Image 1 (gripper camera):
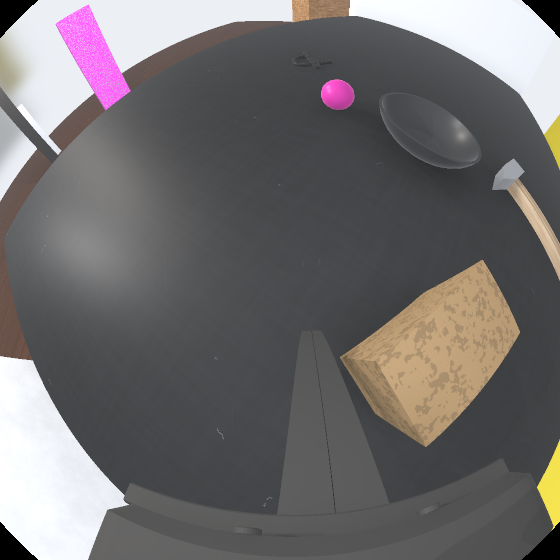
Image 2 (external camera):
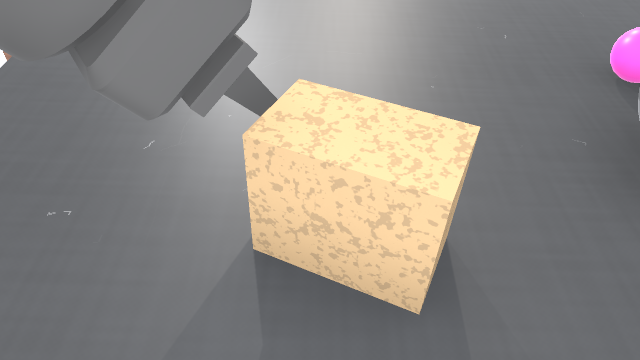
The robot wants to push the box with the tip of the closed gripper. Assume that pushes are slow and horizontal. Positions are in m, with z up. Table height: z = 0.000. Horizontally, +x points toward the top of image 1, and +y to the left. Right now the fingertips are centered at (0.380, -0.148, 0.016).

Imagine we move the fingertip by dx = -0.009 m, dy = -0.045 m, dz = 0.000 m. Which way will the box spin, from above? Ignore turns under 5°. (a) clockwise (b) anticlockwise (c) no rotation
b
